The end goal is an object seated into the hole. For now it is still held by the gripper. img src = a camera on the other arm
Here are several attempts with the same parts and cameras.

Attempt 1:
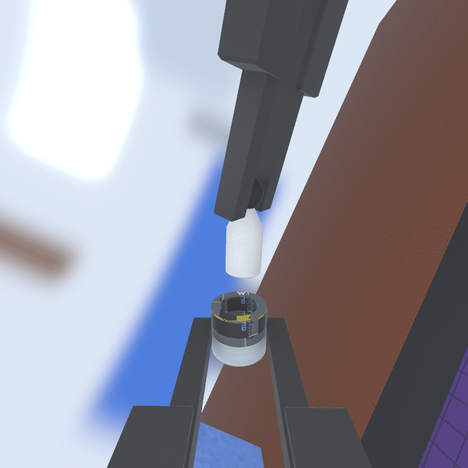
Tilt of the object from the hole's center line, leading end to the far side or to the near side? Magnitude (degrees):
0°

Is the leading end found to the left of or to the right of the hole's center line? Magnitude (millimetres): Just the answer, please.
right, 1.9 mm

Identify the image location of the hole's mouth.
(238, 304)

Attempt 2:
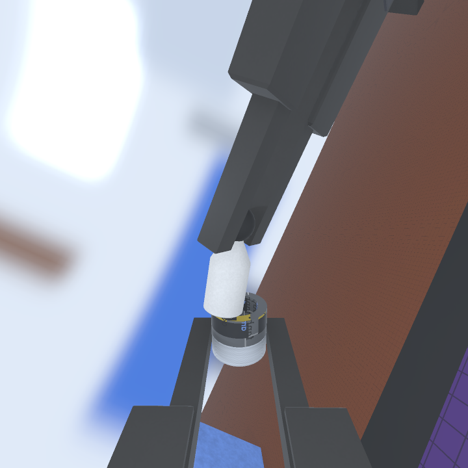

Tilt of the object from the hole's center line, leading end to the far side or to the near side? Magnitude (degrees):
near side, 5°

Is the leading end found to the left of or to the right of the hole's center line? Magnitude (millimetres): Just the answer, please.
left, 7.2 mm

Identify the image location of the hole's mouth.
(238, 304)

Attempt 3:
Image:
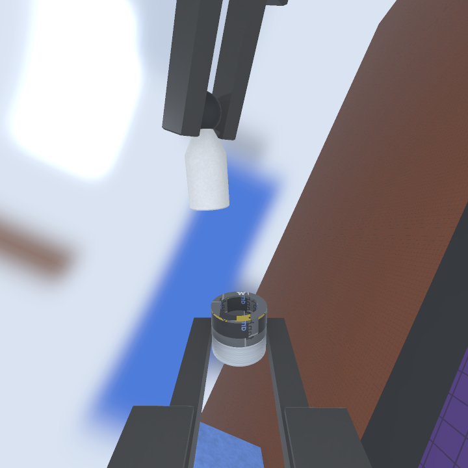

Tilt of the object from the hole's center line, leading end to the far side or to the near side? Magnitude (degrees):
near side, 1°

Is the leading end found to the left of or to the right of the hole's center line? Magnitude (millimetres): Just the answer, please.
left, 12.3 mm

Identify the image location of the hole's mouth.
(238, 304)

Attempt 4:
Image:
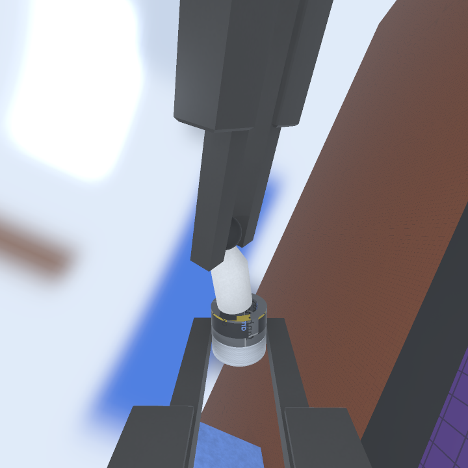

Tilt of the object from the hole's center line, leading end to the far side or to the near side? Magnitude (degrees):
far side, 9°

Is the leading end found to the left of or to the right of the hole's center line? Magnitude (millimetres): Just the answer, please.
left, 1.9 mm

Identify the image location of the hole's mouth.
(238, 304)
